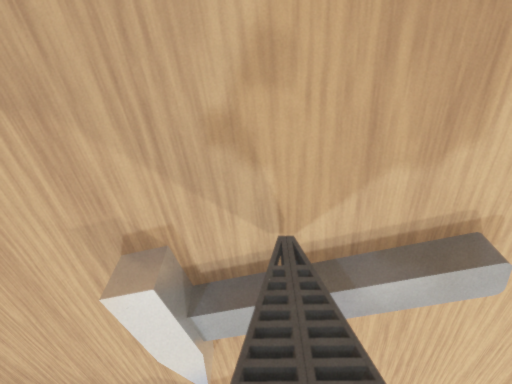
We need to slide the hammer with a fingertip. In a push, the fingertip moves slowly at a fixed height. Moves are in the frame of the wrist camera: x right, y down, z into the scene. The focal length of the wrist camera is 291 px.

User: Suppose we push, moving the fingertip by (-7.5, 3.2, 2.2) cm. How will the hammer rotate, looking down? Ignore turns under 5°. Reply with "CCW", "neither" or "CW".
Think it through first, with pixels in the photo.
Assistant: The push goes from (285, 242) to (144, 294).
In the photo, it goes mostly left.
The center of mass is at (186, 316). Projected to the push's height, it's at (188, 306).
The push's line passes above the center of mass.
Pushing left, above the center of mass, turns it counterclockwise.
Answer: CCW

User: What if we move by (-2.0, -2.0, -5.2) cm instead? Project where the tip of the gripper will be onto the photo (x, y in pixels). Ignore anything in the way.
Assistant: (235, 206)
